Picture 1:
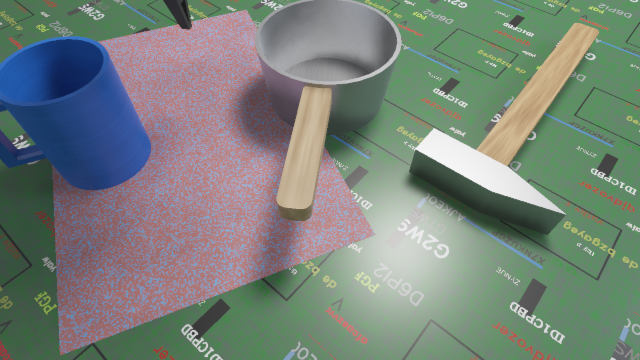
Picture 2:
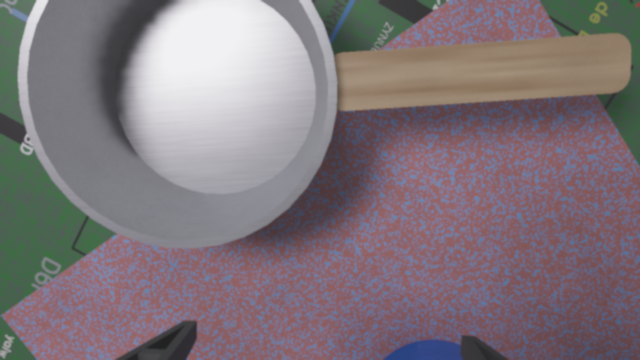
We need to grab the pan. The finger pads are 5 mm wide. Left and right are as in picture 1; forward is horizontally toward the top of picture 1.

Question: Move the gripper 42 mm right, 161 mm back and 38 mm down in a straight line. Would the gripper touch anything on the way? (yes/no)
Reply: no
